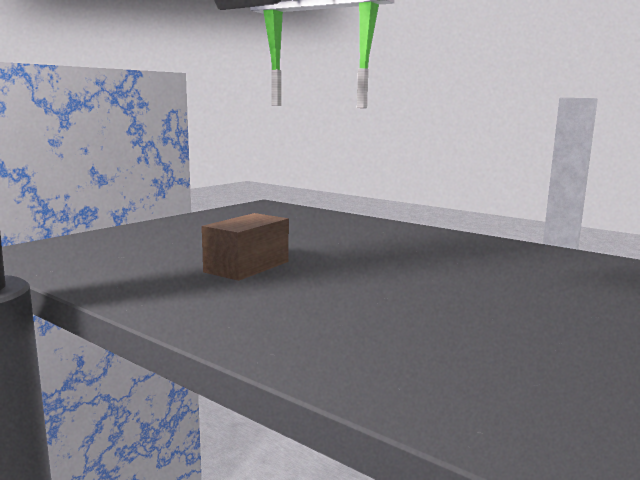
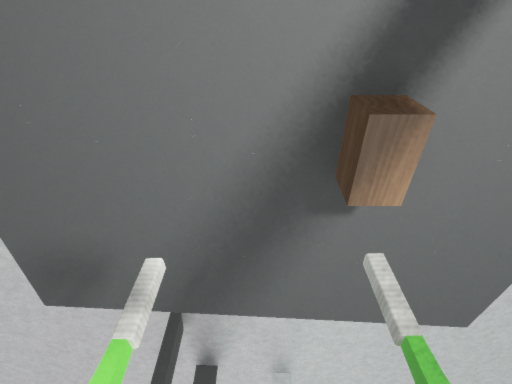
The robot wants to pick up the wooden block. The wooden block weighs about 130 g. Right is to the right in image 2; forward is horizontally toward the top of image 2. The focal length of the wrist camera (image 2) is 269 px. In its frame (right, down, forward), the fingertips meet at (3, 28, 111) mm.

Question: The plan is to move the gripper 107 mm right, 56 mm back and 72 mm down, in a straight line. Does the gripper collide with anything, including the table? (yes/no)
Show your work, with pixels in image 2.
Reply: Path of the gripper's tip: (263, 260) to (403, 236)
Height above the table: 174 mm to 103 mm
Nothing is in the way.
Answer: no
